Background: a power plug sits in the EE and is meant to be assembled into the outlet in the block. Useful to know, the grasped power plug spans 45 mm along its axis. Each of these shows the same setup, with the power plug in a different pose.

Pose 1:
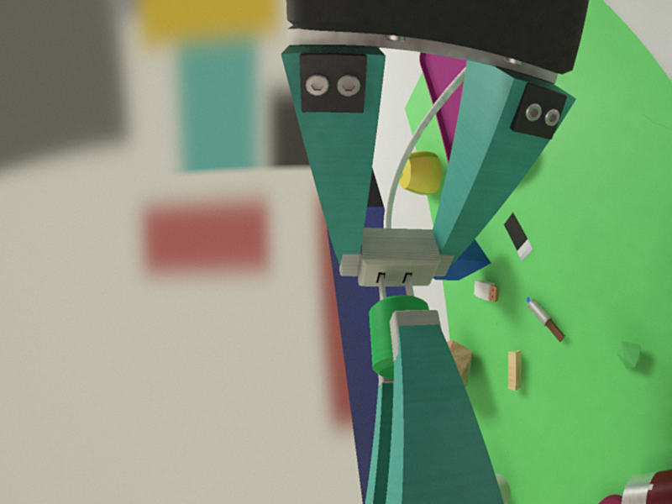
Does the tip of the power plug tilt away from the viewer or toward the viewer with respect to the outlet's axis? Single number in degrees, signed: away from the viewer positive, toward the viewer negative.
0

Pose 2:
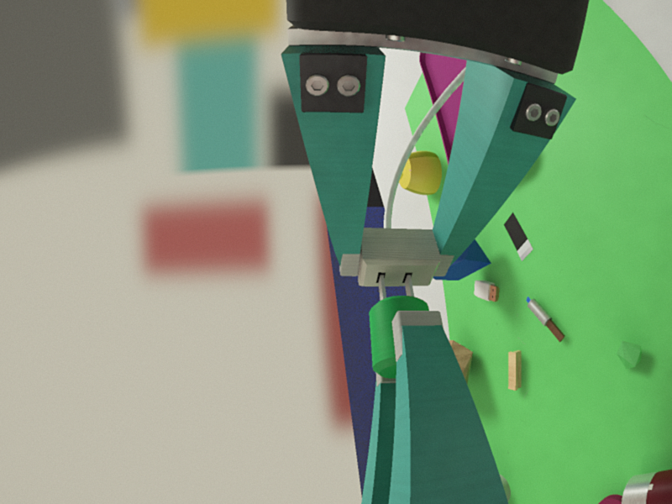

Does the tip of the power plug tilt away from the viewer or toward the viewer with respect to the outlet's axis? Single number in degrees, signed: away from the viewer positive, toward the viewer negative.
0

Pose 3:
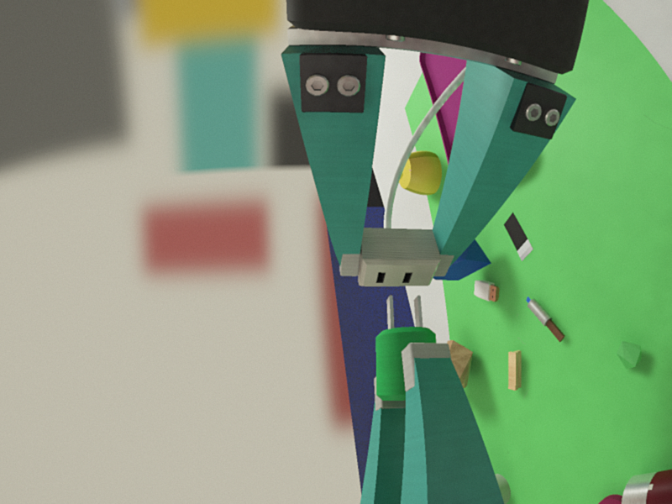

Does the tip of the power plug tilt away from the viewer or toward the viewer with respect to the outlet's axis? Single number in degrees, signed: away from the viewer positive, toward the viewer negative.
-14

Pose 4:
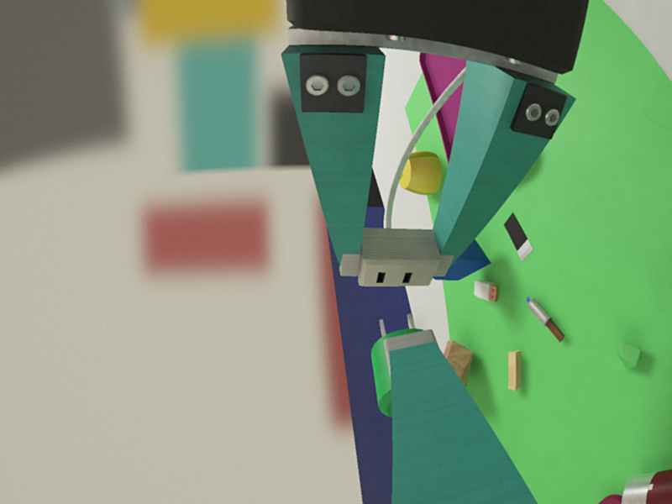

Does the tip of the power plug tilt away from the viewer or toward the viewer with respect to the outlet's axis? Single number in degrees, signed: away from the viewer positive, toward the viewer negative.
20

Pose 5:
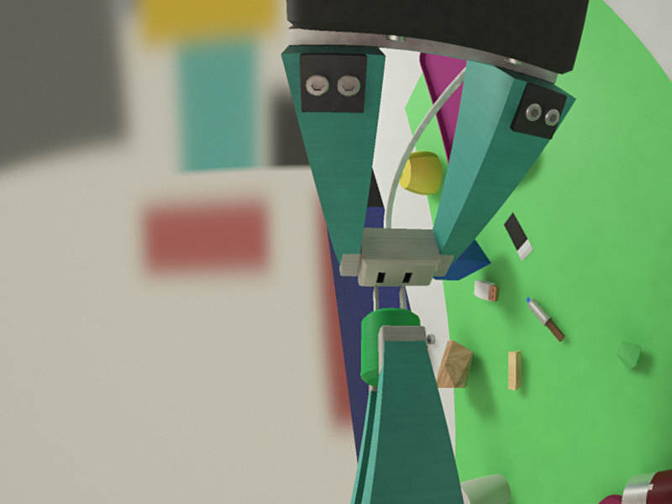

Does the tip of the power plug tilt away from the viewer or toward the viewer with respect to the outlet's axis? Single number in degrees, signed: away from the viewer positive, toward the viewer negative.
-1

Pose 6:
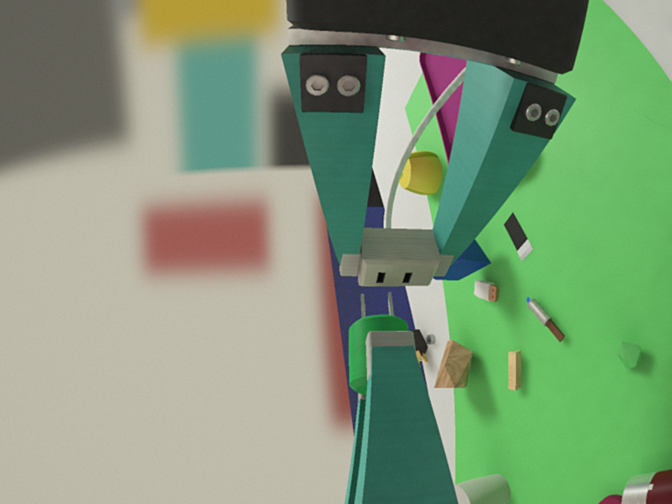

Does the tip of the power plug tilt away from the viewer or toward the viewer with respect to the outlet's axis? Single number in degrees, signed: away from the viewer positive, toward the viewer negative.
2

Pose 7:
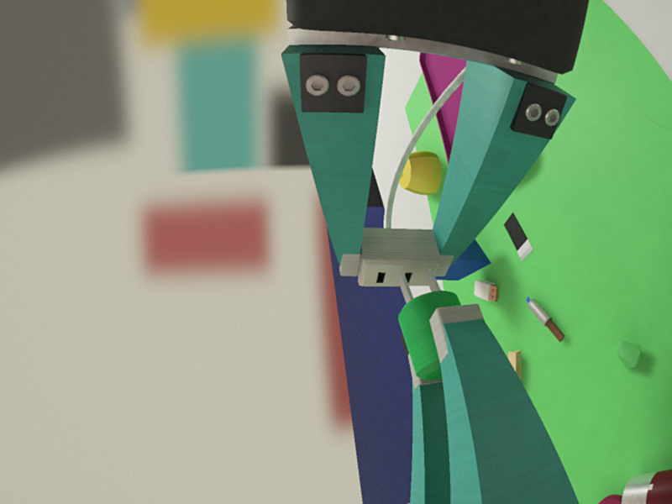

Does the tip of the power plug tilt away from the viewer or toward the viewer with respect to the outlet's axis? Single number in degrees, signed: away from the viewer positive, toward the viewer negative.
-3

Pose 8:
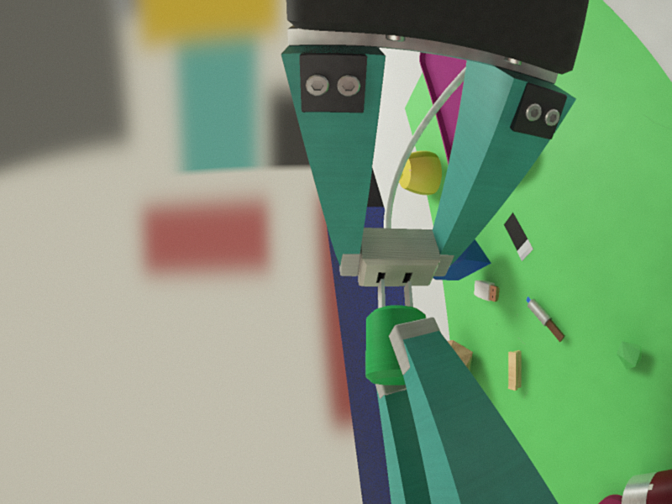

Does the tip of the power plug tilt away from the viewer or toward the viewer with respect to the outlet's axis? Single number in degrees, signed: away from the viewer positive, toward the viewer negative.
-6
